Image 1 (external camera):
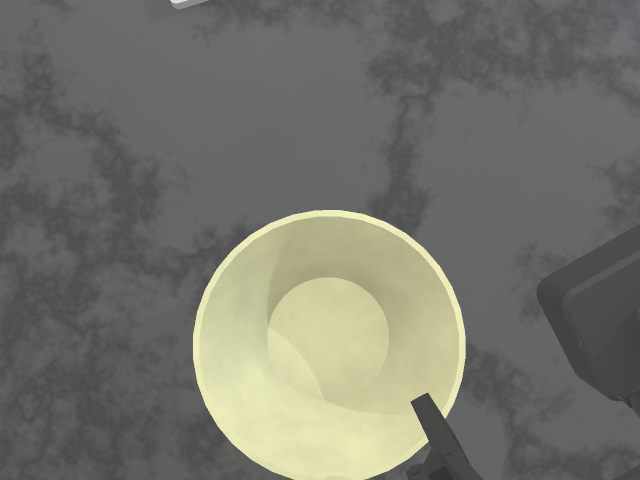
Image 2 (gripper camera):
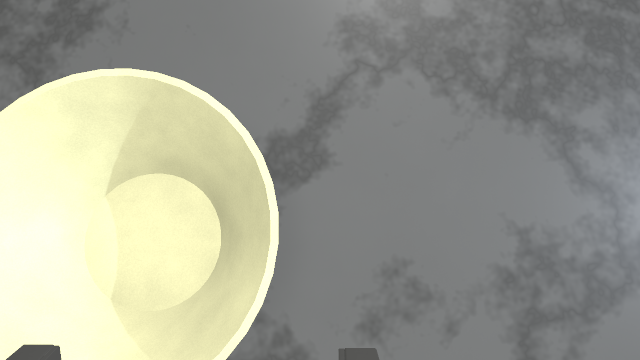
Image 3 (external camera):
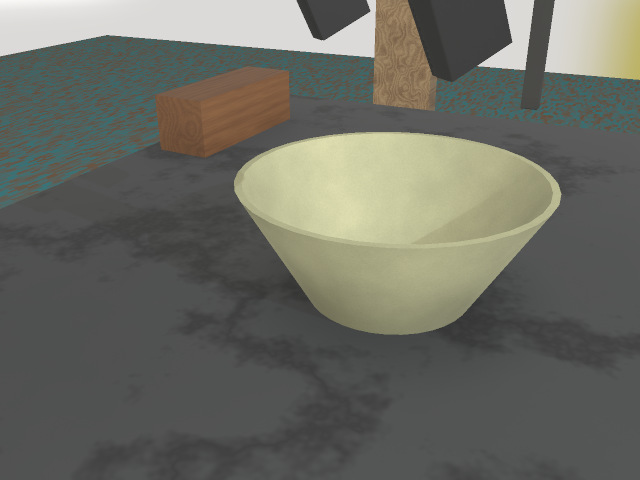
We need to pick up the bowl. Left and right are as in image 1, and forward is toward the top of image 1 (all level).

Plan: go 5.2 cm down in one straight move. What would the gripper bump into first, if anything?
Nothing
